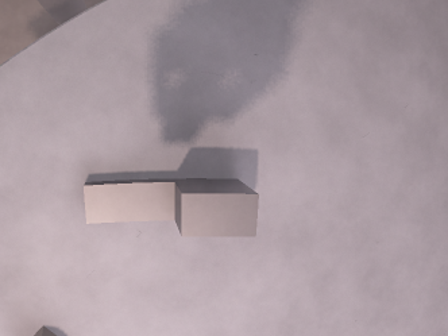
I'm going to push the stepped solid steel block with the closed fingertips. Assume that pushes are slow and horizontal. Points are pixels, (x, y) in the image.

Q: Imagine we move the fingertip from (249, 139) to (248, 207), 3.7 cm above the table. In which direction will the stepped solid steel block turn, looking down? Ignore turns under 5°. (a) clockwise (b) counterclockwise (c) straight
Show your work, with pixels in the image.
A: In the image, it goes mostly down.
The center of mass is at (190, 203). Projected to the push's height, it's at (193, 208).
The push's line passes right of the center of mass.
Pushing down, right of the center of mass, turns it clockwise.
Answer: a
